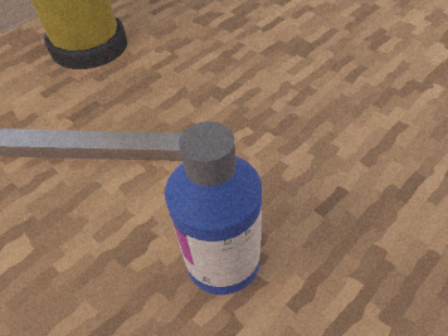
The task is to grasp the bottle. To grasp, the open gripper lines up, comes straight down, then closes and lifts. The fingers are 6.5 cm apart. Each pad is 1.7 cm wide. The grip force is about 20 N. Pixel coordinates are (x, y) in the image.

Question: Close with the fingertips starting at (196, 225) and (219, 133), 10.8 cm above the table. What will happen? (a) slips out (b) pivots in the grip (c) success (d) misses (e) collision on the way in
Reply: c
